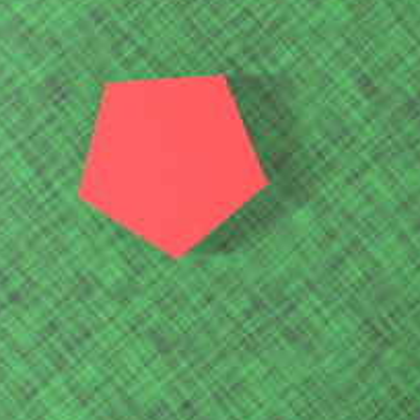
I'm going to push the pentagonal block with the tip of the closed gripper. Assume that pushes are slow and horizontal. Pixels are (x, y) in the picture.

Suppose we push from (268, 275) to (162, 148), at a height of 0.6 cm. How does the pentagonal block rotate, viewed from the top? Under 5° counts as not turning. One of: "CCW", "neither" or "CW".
neither
